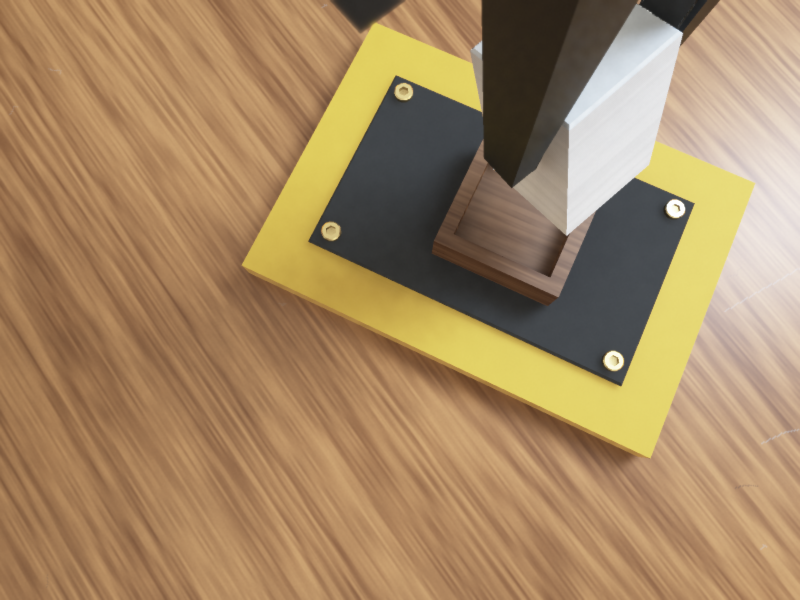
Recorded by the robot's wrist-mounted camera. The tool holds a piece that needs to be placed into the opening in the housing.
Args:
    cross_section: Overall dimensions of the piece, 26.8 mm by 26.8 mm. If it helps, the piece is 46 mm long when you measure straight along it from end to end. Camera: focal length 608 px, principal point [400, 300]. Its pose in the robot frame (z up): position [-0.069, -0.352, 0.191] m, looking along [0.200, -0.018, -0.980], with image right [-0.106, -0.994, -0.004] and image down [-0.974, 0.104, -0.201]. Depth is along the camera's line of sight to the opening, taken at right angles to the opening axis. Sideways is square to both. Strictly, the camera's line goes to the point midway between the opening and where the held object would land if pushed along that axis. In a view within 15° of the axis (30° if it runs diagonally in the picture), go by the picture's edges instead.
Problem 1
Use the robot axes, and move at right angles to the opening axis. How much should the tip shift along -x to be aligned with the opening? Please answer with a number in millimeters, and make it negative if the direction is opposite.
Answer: +2.3
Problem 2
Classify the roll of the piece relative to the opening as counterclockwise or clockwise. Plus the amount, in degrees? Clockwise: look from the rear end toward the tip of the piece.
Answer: 25° clockwise
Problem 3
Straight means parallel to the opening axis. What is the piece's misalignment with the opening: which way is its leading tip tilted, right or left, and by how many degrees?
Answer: Right, 16 degrees
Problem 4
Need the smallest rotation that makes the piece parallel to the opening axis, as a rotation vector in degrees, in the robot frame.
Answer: [13, -9, 0]
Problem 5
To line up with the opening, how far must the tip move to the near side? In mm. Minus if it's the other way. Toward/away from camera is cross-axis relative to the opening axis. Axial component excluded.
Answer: +6.6
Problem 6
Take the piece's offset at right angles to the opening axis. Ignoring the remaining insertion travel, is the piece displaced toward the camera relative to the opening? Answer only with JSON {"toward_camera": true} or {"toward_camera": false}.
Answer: {"toward_camera": false}
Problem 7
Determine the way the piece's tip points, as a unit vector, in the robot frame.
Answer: [-0.15, -0.22, -0.96]
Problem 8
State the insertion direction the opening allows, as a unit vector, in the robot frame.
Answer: [0.00, 0.00, -1.00]
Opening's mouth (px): [522, 210]
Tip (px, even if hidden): [568, 168]
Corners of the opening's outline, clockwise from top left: [495, 146], [590, 187], [550, 277], [453, 234]
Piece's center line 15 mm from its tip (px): [569, 134]
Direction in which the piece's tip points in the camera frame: [0.24, 0.32, 0.92]
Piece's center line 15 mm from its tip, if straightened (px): [585, 141]
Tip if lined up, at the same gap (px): [539, 180]
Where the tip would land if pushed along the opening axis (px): [547, 200]
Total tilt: 16°
